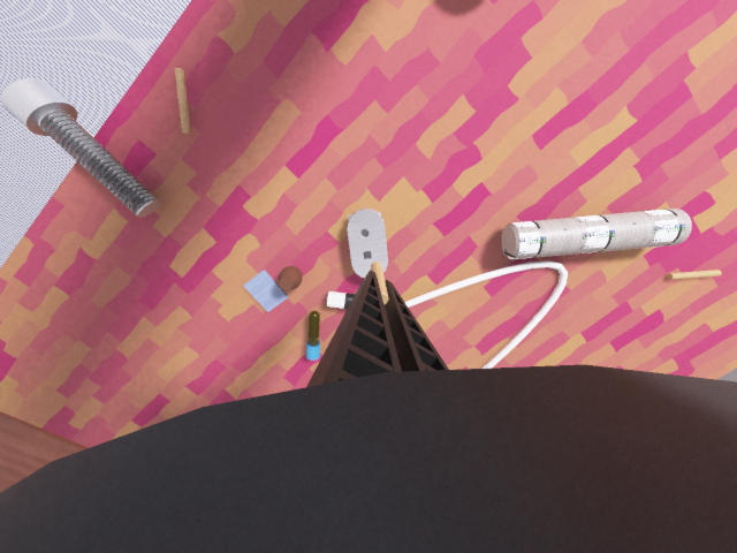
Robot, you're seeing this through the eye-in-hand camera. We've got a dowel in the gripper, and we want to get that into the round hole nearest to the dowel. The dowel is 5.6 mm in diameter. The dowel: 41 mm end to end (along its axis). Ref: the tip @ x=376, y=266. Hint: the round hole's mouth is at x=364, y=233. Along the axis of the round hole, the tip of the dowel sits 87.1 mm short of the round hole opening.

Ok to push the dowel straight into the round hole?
Not yet. Shift the dowel 5.0 mm to the left. Then push it straight in.
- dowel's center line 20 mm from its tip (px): x=378, y=280
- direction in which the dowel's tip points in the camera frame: [0.00, -0.31, 0.95]
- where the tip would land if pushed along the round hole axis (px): x=371, y=233
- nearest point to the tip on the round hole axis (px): x=366, y=265
